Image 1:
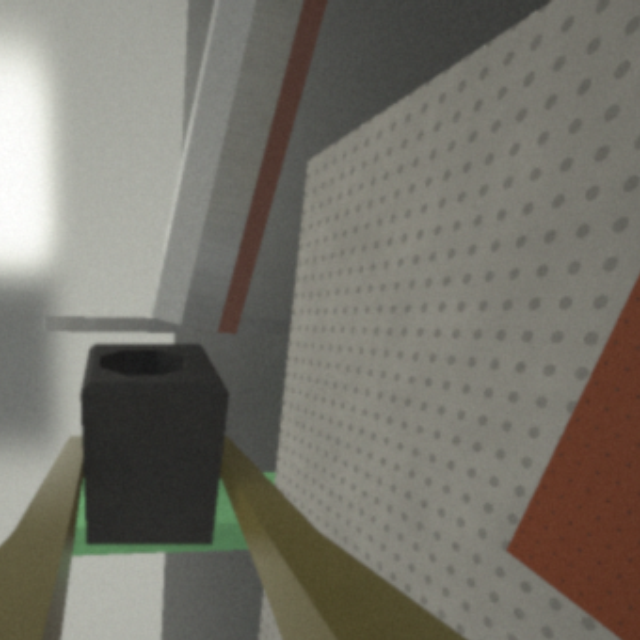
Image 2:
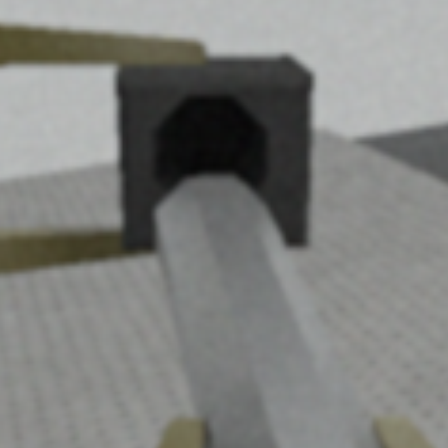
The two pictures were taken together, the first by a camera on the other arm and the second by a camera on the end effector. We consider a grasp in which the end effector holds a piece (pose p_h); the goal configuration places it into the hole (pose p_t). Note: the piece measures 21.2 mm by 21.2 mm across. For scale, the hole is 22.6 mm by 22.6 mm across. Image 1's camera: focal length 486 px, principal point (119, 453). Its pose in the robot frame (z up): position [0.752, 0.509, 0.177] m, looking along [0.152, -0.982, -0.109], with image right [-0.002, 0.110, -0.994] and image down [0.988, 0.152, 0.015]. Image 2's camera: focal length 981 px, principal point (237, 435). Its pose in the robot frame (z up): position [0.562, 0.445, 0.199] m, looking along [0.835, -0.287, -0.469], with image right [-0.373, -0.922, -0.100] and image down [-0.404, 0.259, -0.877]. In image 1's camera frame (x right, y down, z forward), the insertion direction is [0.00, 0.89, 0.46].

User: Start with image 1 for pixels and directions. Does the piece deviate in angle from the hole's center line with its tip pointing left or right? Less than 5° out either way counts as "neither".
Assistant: left
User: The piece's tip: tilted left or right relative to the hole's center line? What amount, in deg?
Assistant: 10.3° left
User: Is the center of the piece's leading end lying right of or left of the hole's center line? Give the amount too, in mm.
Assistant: 12.2 mm right
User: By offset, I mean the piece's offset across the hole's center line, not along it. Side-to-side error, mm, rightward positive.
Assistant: 12.2 mm
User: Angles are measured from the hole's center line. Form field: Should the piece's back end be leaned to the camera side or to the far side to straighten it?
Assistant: The back end should be leaned 7.9° to the camera side.
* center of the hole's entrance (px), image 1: (142, 361)
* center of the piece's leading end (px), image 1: (191, 323)
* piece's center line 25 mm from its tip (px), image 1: (217, 216)
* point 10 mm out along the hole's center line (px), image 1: (143, 322)
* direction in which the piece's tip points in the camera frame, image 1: [-0.19, 0.92, 0.35]
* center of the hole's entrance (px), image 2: (210, 155)
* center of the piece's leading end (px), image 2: (210, 229)
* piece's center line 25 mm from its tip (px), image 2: (232, 290)
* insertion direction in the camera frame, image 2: [-0.06, -0.43, 0.90]
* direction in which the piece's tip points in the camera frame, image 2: [-0.17, -0.59, 0.79]
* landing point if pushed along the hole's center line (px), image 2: (209, 217)
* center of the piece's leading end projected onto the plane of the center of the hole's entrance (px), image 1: (189, 361)
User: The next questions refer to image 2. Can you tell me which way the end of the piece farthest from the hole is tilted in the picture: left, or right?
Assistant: Right
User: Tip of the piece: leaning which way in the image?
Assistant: Left
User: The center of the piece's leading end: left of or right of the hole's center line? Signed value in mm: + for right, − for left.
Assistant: -0.4
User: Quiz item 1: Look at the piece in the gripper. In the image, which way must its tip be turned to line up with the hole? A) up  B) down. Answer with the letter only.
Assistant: B
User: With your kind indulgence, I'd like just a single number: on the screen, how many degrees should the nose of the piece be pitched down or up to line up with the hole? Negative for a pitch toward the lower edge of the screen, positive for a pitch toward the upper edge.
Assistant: -11.1°
